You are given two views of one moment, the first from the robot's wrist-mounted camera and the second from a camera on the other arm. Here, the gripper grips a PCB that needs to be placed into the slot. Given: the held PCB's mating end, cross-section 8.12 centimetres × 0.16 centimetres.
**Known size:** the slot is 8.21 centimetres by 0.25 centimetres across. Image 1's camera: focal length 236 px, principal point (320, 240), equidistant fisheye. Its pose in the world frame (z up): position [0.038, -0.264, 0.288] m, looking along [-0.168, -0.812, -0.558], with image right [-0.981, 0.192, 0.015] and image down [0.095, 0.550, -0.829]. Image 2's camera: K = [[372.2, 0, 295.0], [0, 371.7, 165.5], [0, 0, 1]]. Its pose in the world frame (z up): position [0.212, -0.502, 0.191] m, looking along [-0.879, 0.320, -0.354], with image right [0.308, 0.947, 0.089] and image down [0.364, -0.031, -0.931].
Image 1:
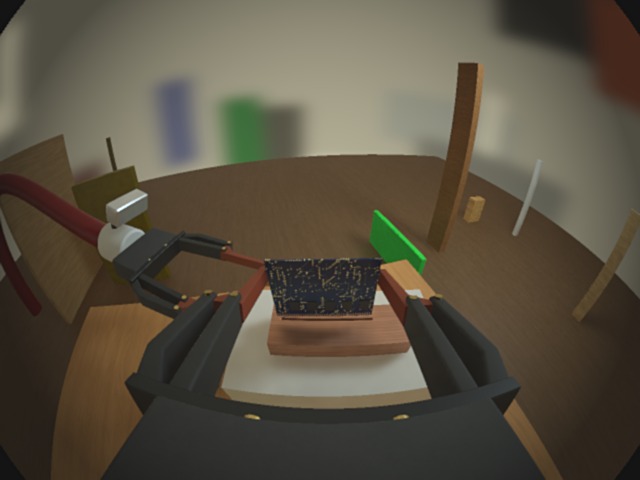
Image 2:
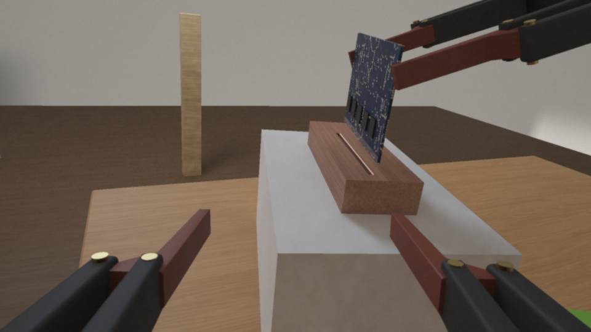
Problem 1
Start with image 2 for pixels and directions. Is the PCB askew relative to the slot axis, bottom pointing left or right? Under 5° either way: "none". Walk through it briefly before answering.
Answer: Bottom at (359, 139)
50 mm back along its center line: (373, 59)
If it were straight, that would be at (371, 59)
The difference has a component of 1.7 px right
At about 1.7 px/mm, that's 1.7 / 1.7 = 1.0 mm
Its back end leans asin(1.0 / 50) = 1° that way, so its bottom points left
Answer: none
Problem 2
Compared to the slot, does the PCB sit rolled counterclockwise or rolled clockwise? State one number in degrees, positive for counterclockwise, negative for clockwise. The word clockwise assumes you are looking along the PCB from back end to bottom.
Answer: -1
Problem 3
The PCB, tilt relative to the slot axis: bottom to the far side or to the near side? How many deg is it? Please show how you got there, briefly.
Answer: If it were straight, the PCB would be seen about 74° from end-on
It's seen about 72° from end-on
Its back end leans 74 - 72 = 2° to the near side, so its bottom points to the far side
Answer: 2° to the far side
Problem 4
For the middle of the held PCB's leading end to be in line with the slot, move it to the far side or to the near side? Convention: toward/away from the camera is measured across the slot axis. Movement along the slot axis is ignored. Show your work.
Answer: Image 2: bottom at (359, 139), slot at (351, 150)
Image 1: bottom at (324, 315), slot at (327, 319)
Let g be the gap along the axis, d the offset away from image 2's camera, and s the offset to the right in image 2
s ≈ 3.4 mm
In image 2 it looks 7.8 mm out along the axis: 0.95 g + 0.3 d = 7.8
In image 1 it looks -2.8 mm across the axis (right is positive): 0.97 d - 0.24 s = -2.8
Solving: g = 8.9 mm, d = -2.0 mm
Answer: far side
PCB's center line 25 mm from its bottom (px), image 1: (323, 296)
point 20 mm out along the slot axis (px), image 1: (328, 305)
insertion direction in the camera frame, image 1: [-0.02, 0.83, 0.56]
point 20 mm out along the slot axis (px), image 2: (356, 121)
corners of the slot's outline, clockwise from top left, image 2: (336, 133), (339, 133), (372, 173), (368, 173)
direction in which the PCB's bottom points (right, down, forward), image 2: [-0.10, 0.91, 0.39]
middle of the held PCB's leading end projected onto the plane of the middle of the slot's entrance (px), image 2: (357, 152)
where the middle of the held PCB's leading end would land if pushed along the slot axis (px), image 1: (323, 322)
